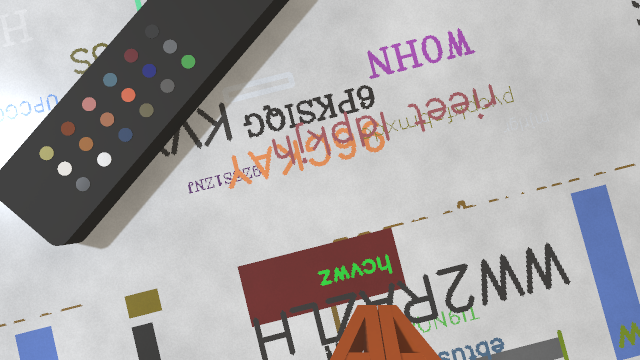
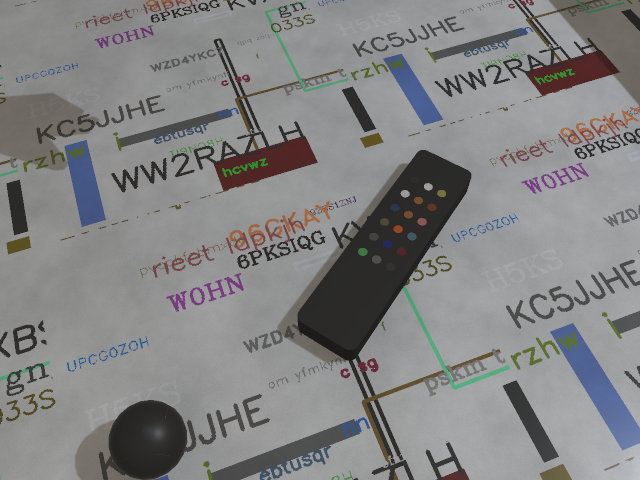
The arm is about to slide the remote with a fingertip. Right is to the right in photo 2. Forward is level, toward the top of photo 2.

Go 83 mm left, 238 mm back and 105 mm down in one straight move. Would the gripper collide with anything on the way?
No.
